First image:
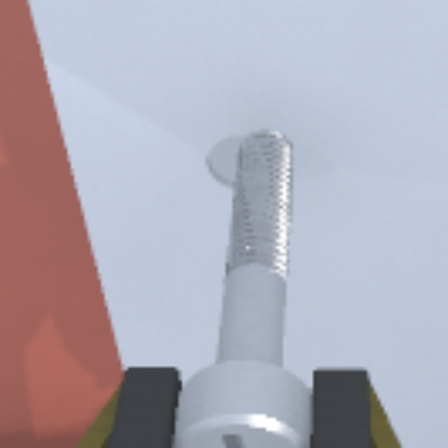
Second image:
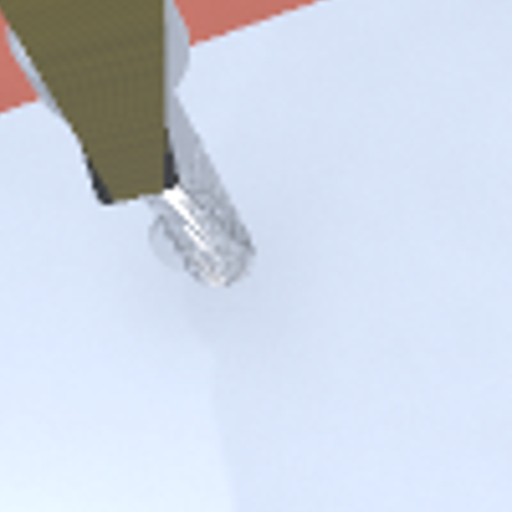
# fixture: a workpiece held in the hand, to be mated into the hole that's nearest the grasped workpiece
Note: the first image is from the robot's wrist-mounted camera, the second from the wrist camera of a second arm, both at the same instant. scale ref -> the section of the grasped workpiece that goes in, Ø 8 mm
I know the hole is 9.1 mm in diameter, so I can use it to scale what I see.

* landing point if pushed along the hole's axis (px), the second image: [221, 260]

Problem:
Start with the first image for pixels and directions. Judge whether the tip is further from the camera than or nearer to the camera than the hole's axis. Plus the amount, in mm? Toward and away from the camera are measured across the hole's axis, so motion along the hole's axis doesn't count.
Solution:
nearer, 3.2 mm

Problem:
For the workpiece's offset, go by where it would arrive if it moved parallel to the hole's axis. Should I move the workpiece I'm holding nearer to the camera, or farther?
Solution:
I should move it farther.
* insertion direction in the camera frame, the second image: [-0.02, 0.39, 0.92]
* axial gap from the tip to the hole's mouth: 0.7 mm
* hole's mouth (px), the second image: [190, 236]
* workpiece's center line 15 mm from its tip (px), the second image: [186, 195]
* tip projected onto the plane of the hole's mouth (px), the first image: [266, 147]
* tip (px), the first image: [266, 149]
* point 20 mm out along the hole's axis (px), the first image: [227, 252]
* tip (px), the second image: [221, 257]
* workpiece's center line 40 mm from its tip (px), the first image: [247, 385]
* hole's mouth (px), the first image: [239, 162]
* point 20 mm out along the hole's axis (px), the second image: [167, 143]

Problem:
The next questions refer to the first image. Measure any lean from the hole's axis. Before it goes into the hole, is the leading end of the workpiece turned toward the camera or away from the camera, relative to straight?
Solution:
toward

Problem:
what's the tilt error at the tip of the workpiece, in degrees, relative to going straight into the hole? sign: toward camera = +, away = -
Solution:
+8°

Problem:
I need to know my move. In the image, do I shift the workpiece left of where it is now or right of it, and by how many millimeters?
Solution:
Left of it, 3.6 mm

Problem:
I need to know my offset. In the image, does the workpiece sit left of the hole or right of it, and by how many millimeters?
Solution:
Right of it, 3.6 mm

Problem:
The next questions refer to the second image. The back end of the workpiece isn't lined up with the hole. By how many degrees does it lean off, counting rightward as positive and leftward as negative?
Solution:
-8°

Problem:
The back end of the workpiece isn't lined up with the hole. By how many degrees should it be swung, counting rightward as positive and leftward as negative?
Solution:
+8°
